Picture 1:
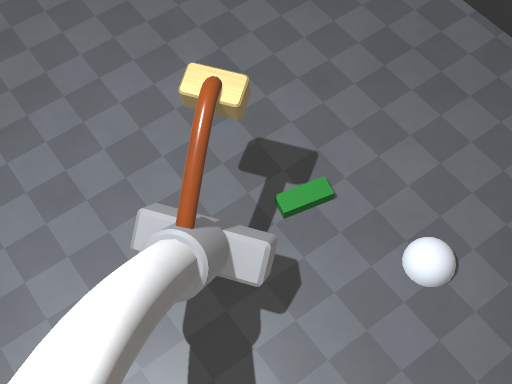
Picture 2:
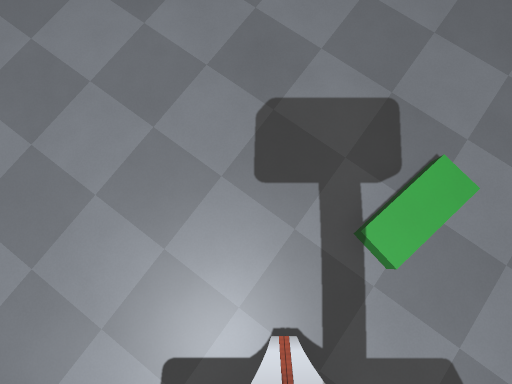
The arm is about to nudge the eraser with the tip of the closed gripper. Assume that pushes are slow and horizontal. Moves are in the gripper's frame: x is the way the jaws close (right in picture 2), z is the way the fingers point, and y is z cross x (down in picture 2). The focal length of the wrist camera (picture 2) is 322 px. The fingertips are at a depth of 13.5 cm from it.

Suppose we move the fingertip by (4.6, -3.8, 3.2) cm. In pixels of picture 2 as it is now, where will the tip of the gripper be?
(384, 220)

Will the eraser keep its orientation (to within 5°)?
No
